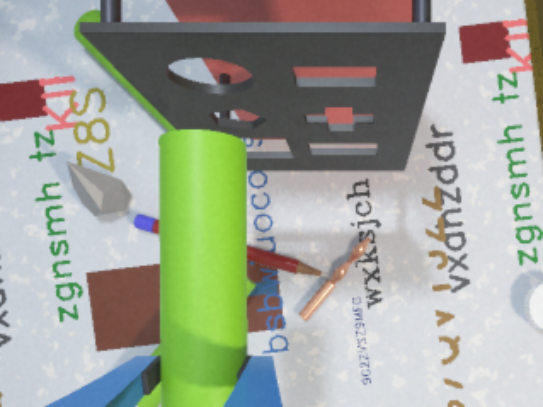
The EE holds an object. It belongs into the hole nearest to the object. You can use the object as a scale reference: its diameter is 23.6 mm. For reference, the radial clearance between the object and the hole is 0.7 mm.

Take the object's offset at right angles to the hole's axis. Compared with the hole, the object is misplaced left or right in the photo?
Left
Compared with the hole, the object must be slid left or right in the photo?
Right
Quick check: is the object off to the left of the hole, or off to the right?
It's off to the left.
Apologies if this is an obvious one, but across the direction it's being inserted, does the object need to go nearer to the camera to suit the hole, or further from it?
further
